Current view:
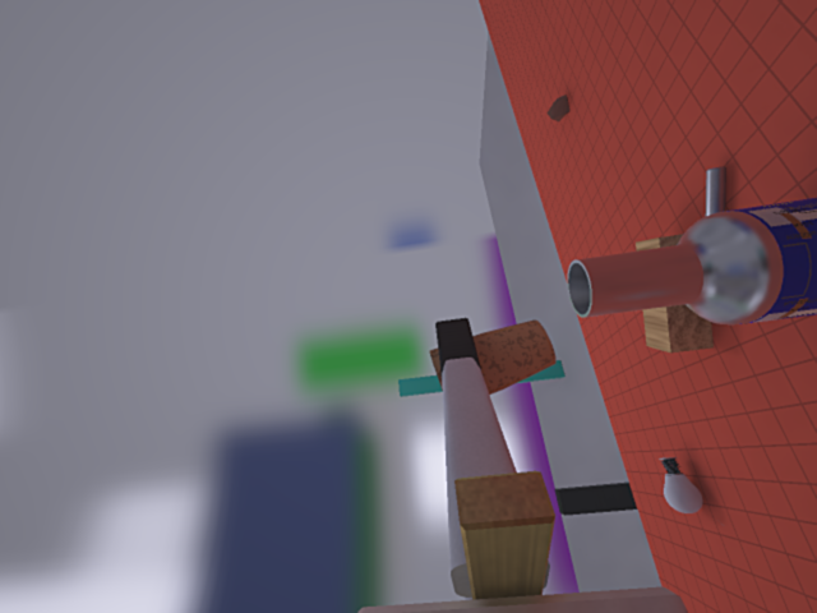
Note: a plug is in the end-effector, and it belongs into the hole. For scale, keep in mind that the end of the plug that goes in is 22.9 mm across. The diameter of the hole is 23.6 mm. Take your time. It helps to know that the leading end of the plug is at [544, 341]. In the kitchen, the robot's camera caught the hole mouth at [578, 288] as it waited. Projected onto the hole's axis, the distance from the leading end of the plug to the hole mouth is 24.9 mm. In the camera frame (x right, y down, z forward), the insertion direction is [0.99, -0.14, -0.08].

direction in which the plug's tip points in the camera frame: [0.93, -0.36, -0.06]
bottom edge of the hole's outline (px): [583, 314]
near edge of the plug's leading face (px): [551, 342]
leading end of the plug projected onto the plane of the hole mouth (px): [611, 333]
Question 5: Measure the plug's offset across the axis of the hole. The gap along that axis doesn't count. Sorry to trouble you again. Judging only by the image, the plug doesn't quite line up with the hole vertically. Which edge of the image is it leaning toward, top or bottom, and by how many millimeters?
Bottom, 19.8 mm
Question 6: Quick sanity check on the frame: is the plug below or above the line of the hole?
Below
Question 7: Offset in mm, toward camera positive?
23.1 mm
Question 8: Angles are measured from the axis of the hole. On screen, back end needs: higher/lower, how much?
Higher, 13°
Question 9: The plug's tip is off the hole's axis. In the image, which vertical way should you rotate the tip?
Down
